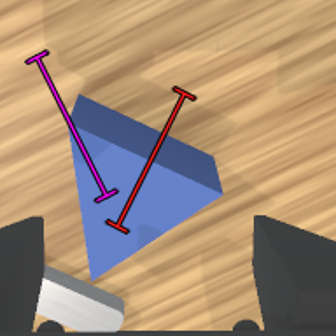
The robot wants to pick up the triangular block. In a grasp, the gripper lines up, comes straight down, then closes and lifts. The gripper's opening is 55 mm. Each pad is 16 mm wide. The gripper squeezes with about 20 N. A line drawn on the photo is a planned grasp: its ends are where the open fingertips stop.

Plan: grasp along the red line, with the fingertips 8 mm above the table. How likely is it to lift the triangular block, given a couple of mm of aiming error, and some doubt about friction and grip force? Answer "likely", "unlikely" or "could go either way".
unlikely
